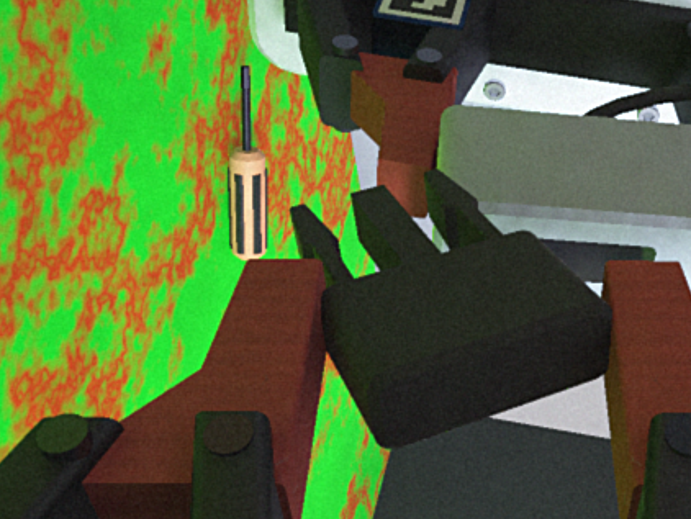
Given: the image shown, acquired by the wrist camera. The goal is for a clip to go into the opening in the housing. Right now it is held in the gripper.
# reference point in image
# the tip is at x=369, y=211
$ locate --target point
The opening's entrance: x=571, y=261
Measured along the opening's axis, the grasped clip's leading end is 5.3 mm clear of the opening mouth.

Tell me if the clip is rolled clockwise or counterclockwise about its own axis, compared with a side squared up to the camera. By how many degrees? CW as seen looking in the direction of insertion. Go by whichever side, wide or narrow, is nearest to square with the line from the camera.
clockwise, 25°
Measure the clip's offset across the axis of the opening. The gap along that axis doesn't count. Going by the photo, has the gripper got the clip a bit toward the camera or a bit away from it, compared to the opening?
A bit toward the camera, 14.1 mm.
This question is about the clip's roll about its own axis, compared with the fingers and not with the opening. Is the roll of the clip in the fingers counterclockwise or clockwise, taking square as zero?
counterclockwise
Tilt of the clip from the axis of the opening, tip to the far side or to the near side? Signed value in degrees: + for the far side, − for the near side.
14
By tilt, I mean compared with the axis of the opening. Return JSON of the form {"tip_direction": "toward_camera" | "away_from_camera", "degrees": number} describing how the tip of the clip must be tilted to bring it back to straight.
{"tip_direction": "toward_camera", "degrees": 14}
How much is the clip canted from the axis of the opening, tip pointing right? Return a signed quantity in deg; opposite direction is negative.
-24
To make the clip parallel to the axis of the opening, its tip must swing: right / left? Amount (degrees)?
right, 24°
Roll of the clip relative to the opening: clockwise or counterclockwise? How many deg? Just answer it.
counterclockwise, 8°
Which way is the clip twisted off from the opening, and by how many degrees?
Counterclockwise, 8°
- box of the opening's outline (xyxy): [487, 234, 658, 286]
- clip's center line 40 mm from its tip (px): x=487, y=363
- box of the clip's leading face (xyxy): [288, 167, 444, 255]
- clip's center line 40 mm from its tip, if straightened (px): x=340, y=446
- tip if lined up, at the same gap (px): x=574, y=285
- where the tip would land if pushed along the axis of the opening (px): x=372, y=187
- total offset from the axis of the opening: 32.6 mm
